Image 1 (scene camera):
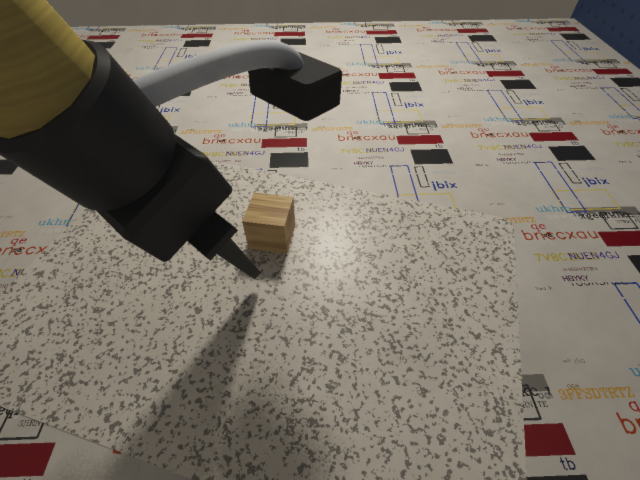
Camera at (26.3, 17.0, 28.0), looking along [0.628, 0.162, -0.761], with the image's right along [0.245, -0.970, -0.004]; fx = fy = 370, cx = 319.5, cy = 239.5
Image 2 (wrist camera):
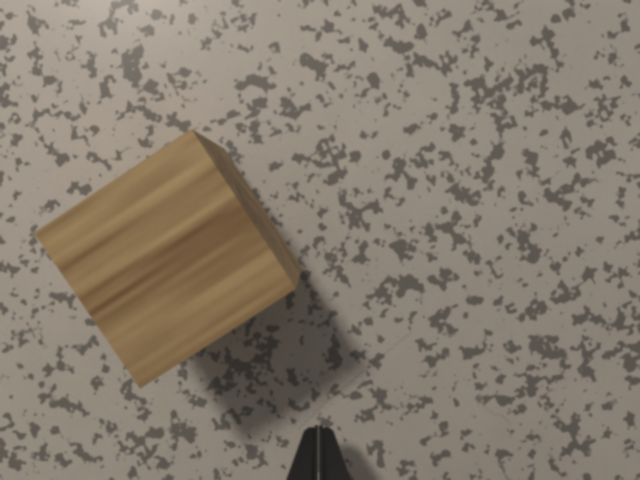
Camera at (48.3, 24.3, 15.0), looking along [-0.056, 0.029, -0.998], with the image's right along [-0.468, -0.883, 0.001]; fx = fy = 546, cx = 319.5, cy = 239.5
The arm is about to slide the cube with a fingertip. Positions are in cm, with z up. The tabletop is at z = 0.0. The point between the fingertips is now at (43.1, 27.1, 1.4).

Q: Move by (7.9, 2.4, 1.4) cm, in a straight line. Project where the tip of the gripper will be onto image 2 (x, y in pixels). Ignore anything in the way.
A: (57, 209)

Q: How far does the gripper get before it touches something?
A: About 3.6 cm
